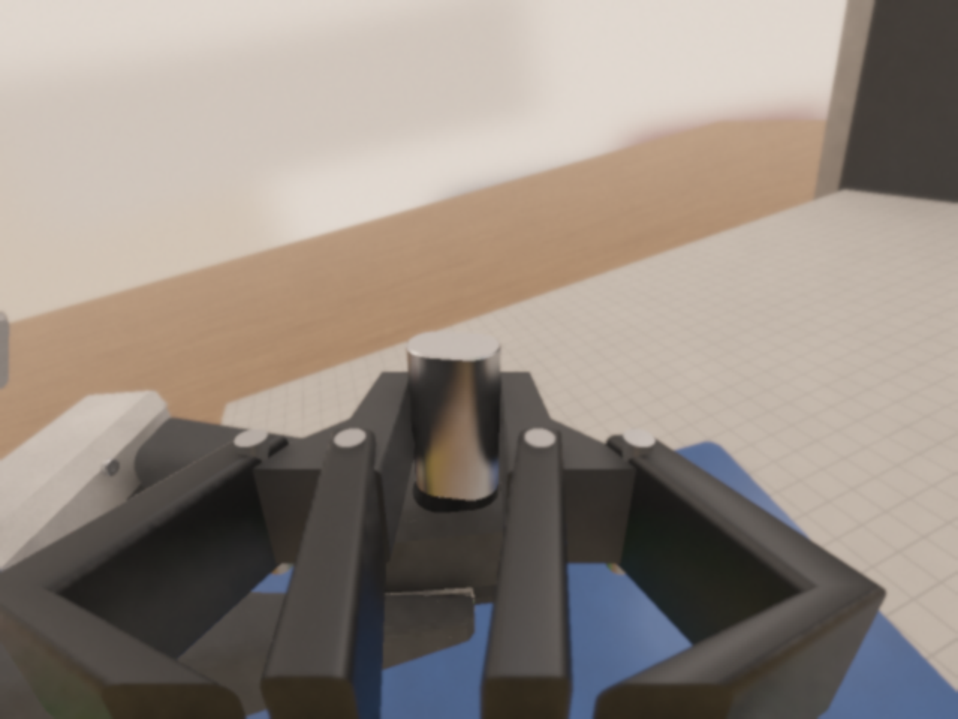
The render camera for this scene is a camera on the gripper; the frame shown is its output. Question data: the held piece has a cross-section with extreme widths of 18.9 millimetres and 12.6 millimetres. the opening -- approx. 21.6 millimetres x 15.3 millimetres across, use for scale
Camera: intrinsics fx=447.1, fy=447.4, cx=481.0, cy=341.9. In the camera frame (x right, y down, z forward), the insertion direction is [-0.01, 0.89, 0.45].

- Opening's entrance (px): [456, 487]
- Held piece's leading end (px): [457, 479]
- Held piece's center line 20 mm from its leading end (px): [455, 403]
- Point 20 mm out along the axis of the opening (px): [455, 421]
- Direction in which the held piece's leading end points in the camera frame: [0.00, 0.92, 0.39]
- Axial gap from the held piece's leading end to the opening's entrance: 8 mm
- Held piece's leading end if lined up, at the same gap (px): [456, 463]
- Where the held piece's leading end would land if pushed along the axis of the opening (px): [457, 503]
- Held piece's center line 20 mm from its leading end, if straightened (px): [455, 406]

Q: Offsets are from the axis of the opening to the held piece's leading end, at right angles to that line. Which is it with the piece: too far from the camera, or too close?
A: Too close to the camera, 5 mm.

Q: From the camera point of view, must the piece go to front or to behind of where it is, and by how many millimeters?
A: To behind, 5 mm

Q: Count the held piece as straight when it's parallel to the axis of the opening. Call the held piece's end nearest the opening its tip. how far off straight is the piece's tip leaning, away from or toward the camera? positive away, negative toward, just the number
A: -4°

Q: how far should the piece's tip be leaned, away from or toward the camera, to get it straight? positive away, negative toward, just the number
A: +4°

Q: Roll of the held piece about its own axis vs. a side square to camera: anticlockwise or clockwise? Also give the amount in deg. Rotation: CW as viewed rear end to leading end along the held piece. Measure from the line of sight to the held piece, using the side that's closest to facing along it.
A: 13° clockwise

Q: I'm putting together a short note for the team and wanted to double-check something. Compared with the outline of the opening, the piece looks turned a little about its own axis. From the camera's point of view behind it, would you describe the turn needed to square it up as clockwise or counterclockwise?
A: Counterclockwise

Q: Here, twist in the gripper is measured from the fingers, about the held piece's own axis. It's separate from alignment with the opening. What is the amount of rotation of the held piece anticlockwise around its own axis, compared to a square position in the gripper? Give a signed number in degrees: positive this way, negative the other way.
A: -9
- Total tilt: 4°
